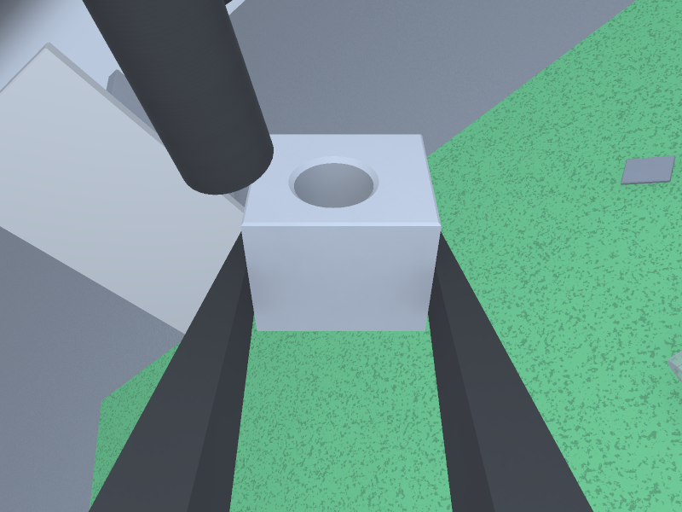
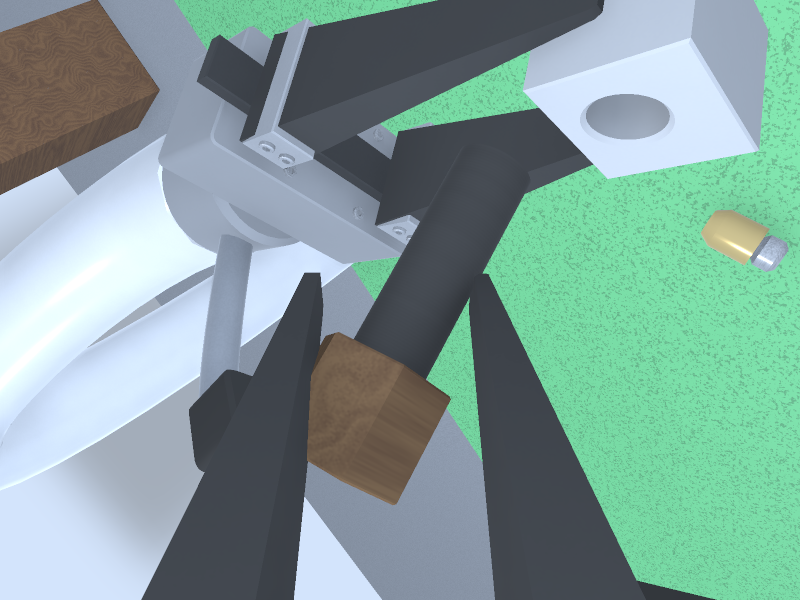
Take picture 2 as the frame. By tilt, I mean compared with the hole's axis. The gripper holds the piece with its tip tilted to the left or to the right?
The tip is tilted to the right.

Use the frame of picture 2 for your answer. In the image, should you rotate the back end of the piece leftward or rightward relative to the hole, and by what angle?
Rightward, 16.1°

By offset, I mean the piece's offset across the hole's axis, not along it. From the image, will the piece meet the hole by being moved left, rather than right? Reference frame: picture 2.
No

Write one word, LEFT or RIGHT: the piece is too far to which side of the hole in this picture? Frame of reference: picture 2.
LEFT

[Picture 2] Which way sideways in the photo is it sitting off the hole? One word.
left

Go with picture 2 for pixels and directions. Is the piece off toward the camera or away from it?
toward

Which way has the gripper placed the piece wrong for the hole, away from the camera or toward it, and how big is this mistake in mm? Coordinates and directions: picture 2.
Toward the camera, 4.5 mm.

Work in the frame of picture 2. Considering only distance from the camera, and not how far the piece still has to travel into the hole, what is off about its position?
It is too close to the camera
